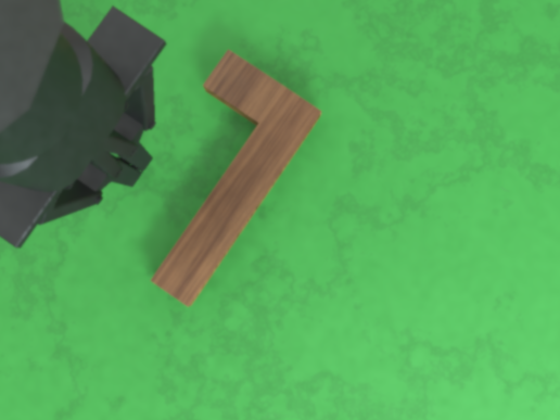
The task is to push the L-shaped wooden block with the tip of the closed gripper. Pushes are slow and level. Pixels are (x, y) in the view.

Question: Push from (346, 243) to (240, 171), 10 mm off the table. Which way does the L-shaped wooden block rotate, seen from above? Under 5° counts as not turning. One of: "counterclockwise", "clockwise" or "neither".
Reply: neither

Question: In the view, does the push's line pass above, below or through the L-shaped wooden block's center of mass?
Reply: Through it

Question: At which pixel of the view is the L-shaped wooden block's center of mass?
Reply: (239, 171)

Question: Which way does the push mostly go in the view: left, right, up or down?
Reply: left
